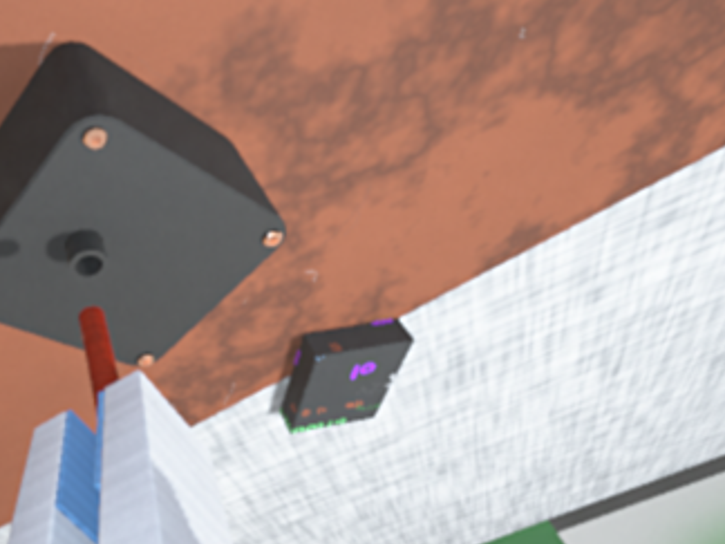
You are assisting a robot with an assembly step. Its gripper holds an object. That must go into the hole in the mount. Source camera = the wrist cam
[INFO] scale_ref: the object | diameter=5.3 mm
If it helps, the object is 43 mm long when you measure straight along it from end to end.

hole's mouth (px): x=89, y=265
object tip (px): x=91, y=315
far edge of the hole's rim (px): x=91, y=275
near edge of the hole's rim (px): x=86, y=255
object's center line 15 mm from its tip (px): x=103, y=372
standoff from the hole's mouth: 18.0 mm
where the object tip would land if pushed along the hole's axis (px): x=78, y=257

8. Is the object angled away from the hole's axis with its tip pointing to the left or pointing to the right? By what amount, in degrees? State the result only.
0 degrees

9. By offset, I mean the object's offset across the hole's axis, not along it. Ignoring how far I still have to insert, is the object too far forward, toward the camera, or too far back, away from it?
It's too far forward.

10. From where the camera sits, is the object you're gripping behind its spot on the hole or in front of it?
In front
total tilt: 3 degrees
